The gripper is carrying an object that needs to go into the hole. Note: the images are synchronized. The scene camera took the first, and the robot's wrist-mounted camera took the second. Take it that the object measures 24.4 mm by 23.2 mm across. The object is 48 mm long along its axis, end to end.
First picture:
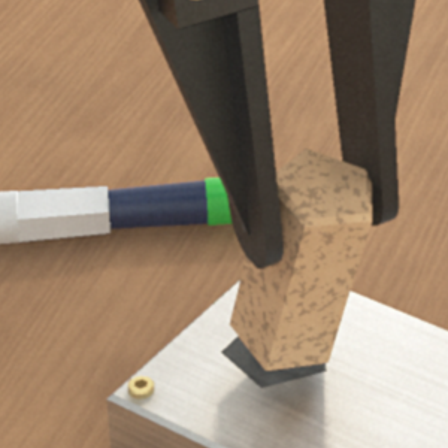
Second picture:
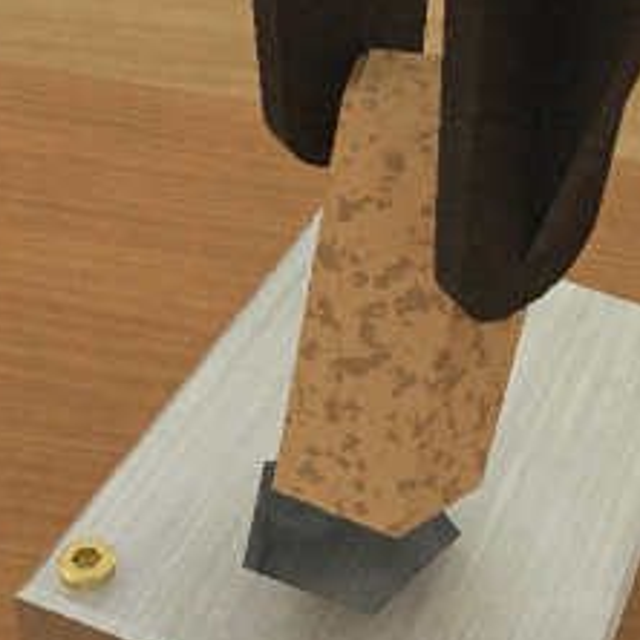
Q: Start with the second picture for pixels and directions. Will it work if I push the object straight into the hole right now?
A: No. Swing the object's top 5 degrees left and 13 degrees towards the camera, pivoting on its tip. Move the object 2.1 mm left and 1.8 mm towards the camera. Then guide it straight in.
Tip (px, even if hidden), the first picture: (283, 335)
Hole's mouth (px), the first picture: (278, 350)
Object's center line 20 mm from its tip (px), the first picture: (299, 275)
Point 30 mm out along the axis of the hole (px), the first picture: (277, 246)
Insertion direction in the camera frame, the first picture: [-0.03, 0.87, 0.50]
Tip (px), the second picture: (370, 473)
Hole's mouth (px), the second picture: (347, 522)
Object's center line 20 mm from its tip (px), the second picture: (402, 325)
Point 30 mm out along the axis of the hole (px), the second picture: (366, 334)
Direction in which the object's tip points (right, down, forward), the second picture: [-0.22, 0.88, 0.42]
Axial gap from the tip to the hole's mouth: 6.6 mm
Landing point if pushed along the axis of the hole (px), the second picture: (366, 511)
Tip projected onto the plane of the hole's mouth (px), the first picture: (283, 357)
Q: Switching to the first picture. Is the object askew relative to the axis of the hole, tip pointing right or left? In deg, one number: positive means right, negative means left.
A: -11
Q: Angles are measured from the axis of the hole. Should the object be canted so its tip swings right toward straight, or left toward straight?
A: Right
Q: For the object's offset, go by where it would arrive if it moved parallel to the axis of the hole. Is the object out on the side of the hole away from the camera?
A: No
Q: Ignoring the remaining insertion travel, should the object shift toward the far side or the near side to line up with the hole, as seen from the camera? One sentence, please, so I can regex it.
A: It should shift toward the far side.
